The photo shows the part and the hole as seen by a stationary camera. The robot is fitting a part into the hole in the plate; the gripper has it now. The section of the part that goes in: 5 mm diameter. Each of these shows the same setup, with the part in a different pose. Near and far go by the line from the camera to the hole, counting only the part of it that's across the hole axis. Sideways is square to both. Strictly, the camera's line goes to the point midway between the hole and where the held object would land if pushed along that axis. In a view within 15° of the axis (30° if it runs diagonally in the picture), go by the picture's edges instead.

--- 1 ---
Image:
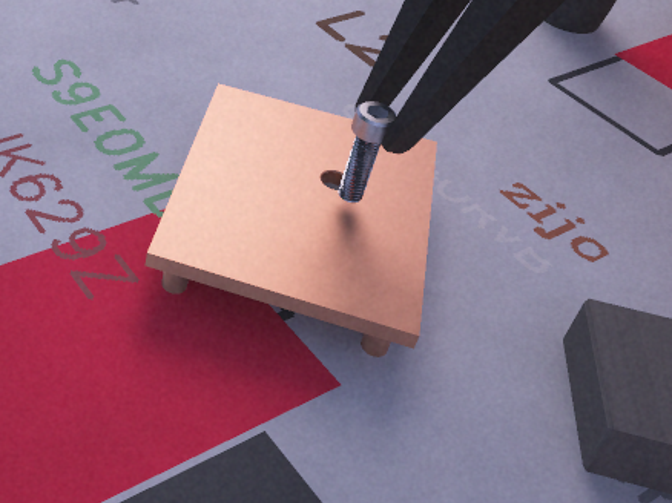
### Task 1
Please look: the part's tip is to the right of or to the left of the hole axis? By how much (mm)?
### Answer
right, 3.6 mm

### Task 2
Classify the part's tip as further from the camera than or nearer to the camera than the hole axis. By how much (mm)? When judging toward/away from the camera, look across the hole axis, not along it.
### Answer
nearer, 6.6 mm

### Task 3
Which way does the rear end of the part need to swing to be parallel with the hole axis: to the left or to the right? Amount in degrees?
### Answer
0 deg

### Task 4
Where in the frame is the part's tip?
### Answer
(349, 195)

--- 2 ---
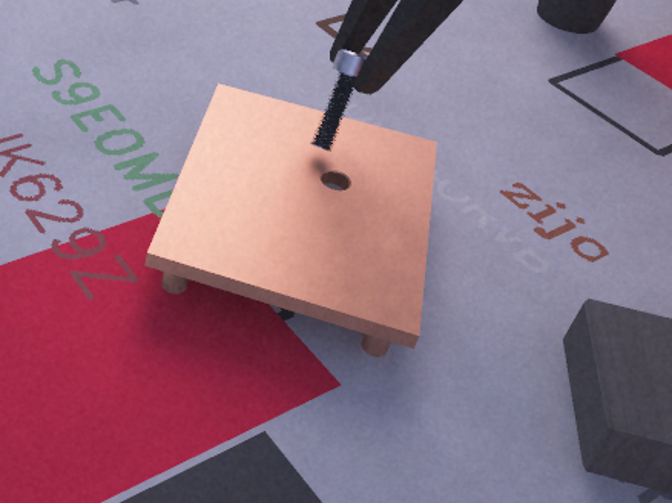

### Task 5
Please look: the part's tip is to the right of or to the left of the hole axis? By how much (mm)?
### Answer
left, 4.9 mm

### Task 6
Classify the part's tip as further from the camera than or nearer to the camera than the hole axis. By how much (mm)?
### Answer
further, 5.9 mm

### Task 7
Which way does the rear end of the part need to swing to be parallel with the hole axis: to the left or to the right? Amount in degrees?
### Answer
left, 4 deg

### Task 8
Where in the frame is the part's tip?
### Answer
(320, 147)

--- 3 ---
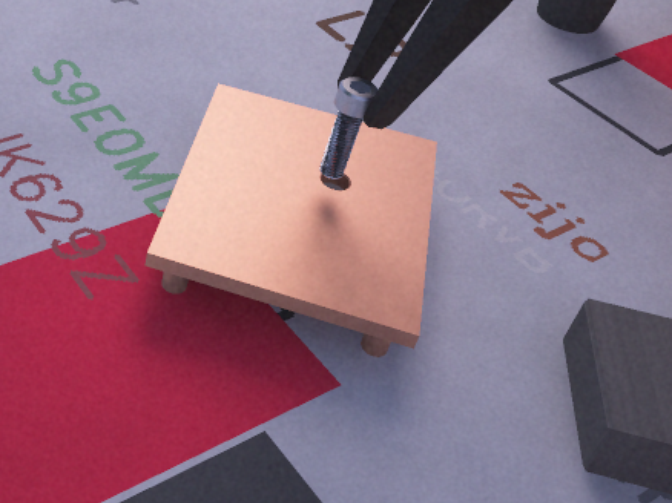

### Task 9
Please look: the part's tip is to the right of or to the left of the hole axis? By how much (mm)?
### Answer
left, 1.4 mm

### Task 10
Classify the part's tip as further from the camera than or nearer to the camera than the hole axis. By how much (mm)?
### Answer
nearer, 4.0 mm

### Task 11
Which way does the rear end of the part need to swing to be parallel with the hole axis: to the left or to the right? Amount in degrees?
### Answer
left, 1 deg

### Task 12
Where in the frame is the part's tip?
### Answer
(331, 171)

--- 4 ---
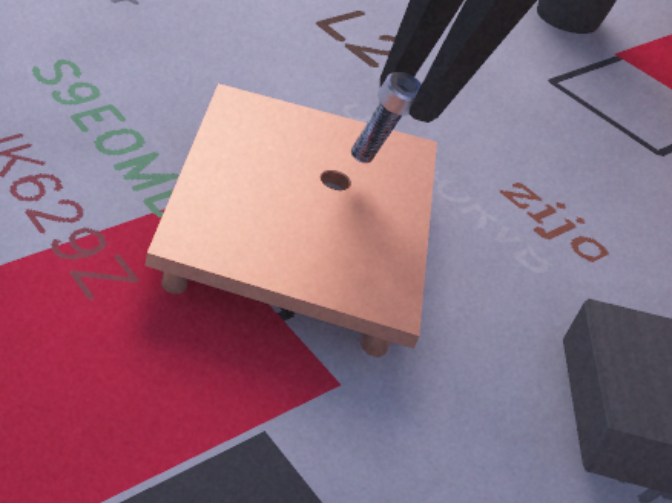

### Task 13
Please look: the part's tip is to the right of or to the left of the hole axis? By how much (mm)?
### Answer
right, 3.3 mm

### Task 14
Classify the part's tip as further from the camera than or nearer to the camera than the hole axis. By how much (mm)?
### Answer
further, 2.7 mm

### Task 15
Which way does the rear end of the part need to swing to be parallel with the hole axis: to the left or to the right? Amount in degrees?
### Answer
left, 10 deg

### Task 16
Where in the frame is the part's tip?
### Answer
(361, 154)

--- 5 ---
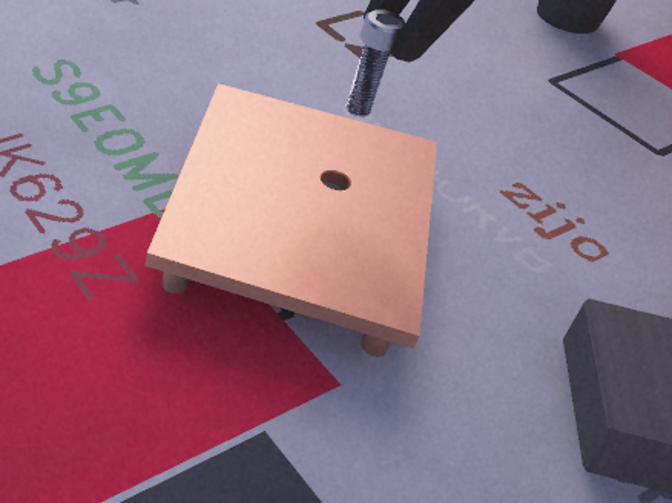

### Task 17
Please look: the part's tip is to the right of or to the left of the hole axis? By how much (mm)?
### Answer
0.0 mm

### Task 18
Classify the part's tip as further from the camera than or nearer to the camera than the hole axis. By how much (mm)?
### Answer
0.0 mm

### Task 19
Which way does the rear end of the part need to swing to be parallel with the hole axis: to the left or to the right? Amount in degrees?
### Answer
0 deg

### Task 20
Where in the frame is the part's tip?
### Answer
(357, 110)

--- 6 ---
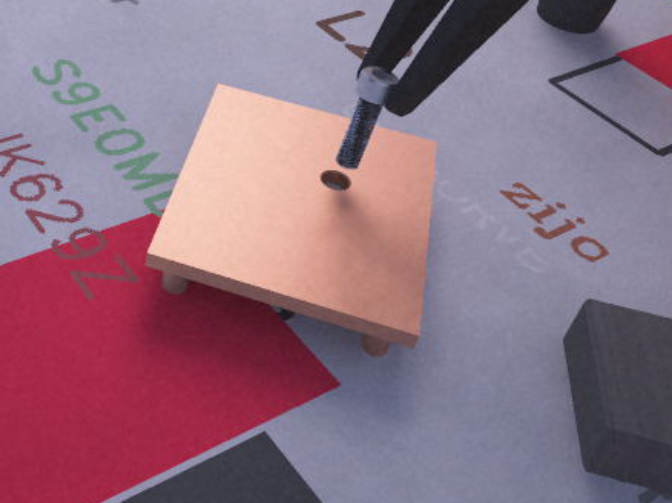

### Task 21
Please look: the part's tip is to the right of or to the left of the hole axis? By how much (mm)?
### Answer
right, 1.1 mm

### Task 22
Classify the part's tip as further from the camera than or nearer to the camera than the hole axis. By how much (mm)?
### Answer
further, 0.5 mm

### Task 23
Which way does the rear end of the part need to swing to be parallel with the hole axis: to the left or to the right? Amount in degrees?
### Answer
left, 3 deg

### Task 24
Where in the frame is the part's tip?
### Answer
(346, 163)

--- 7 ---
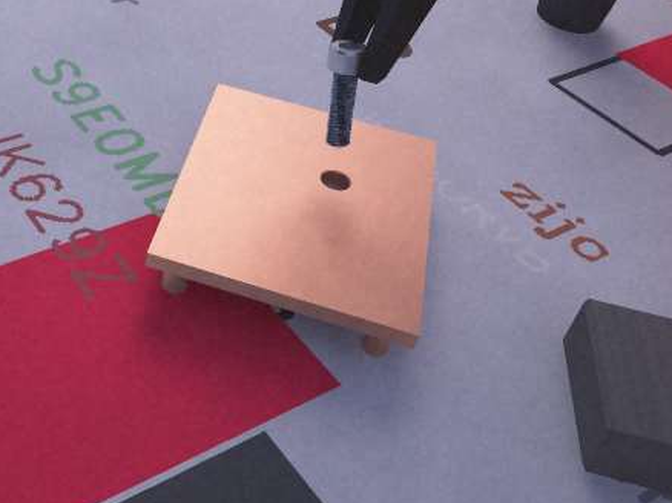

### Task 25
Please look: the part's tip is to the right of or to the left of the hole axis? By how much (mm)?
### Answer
left, 1.9 mm

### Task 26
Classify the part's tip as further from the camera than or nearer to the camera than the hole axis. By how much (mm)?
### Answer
further, 0.2 mm

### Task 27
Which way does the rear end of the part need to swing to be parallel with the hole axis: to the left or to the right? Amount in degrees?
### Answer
right, 9 deg

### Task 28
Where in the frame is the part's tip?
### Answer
(337, 142)
